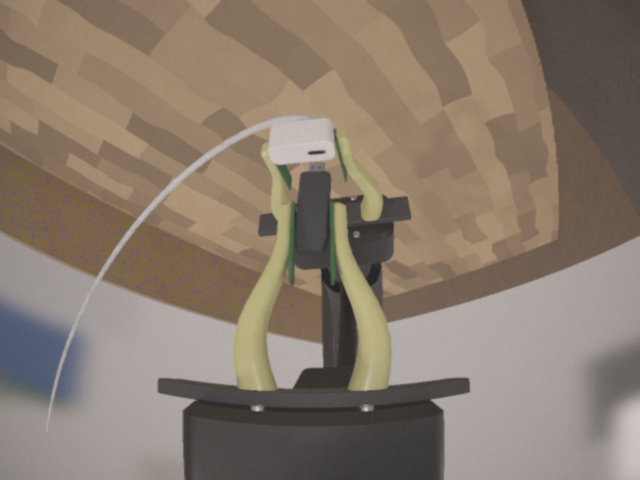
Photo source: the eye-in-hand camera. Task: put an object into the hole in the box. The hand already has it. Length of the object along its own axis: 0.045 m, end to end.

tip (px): (316, 163)
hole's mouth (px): (316, 152)
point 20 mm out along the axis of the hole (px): (317, 186)
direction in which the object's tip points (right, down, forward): [0.05, -0.94, 0.34]
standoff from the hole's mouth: 6.7 mm
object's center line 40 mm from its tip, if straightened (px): (317, 240)
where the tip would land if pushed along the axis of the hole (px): (316, 152)

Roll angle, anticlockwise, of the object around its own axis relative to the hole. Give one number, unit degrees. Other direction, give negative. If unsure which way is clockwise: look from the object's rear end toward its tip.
1

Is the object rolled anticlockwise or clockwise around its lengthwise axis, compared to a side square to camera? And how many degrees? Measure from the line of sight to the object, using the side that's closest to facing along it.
anticlockwise, 11 deg

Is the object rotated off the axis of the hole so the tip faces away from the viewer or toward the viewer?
toward

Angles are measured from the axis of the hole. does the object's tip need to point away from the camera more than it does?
yes
